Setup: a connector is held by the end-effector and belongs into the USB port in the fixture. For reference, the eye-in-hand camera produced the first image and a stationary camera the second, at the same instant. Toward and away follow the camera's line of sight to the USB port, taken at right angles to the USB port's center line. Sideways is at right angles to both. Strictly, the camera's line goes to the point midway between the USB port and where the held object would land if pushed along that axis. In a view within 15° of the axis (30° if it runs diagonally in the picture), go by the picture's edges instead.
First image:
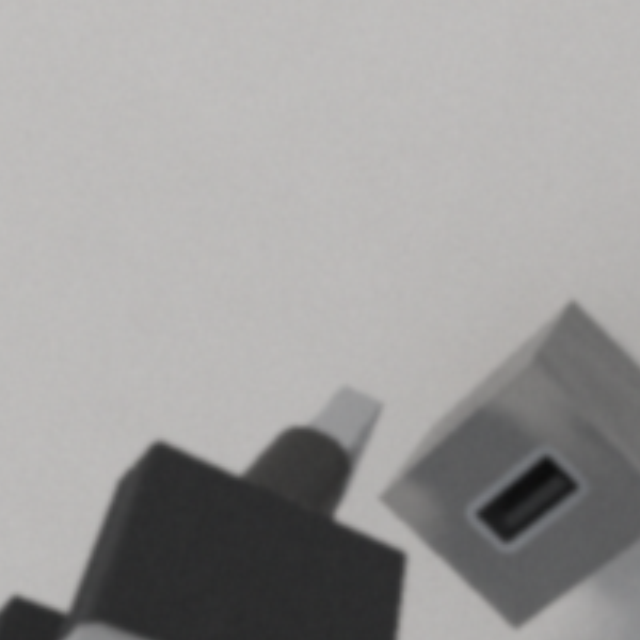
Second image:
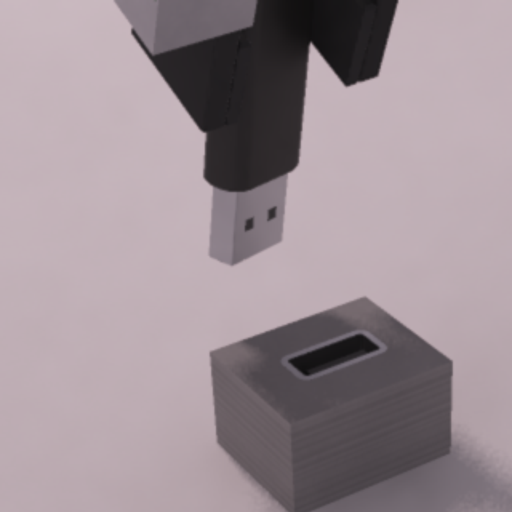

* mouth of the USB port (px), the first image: (526, 500)
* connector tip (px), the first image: (344, 441)
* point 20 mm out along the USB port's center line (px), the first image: (457, 624)
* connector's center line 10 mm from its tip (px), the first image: (305, 491)
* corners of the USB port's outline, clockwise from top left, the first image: (472, 513), (547, 451), (582, 486), (506, 546)
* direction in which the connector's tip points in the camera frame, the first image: [0.14, -0.28, 0.95]
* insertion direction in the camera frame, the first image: [0.25, -0.35, 0.90]
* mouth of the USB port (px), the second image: (334, 354)
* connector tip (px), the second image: (245, 249)
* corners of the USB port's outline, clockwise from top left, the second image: (286, 360), (361, 332), (381, 348), (305, 377)
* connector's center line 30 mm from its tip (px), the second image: (260, 50)
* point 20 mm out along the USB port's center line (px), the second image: (330, 229)
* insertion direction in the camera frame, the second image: [0.03, 0.82, 0.58]
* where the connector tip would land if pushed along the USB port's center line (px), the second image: (249, 305)
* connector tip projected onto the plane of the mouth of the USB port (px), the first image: (385, 395)
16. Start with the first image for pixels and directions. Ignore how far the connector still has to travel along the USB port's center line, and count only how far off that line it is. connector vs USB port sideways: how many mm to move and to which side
18.9 mm, right
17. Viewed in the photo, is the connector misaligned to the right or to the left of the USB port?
Left
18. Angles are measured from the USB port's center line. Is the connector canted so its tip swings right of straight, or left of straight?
Left
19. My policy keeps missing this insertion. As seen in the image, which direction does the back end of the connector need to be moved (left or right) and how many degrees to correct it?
Left, 3 degrees
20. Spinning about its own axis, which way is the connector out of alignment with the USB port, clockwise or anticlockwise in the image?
It's out anticlockwise.
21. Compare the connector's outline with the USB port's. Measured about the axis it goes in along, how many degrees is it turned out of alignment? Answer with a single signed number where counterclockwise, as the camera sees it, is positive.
+21 degrees
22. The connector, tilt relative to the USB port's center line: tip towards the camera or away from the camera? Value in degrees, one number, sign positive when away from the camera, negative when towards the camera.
7
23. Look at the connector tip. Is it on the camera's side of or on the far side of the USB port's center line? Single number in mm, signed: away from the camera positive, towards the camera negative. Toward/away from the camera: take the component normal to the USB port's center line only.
-0.6
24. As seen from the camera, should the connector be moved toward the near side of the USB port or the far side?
far
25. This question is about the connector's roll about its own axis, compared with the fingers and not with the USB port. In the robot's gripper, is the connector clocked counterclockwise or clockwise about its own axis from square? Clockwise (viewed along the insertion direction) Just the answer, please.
counterclockwise
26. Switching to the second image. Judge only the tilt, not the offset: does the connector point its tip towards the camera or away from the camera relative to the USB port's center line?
towards
